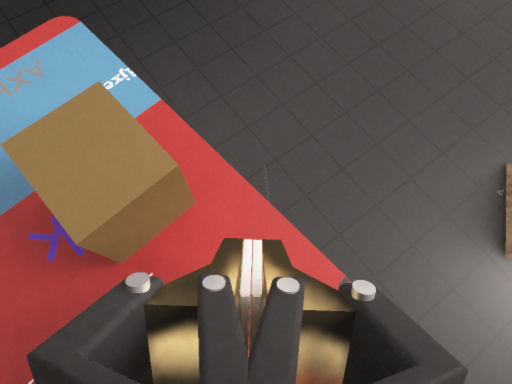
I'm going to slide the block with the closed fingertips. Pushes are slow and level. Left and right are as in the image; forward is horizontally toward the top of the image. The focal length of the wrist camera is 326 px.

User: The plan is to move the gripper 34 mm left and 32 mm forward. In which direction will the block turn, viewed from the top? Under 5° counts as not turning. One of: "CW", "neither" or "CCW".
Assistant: CCW
